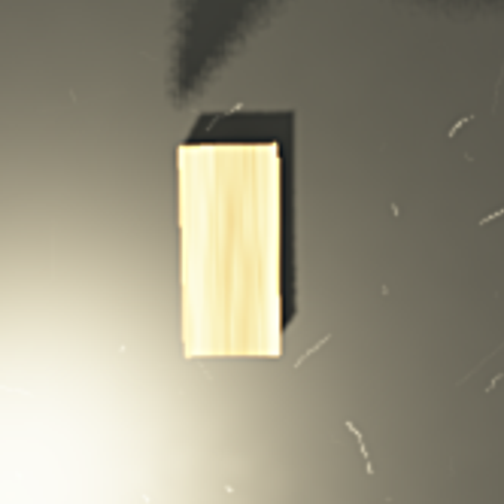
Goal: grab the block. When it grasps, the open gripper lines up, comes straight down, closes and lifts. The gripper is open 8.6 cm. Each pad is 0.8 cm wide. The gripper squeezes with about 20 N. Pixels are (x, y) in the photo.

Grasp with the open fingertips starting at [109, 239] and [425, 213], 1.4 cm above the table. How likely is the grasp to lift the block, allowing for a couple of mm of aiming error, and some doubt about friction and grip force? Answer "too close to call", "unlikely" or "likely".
too close to call
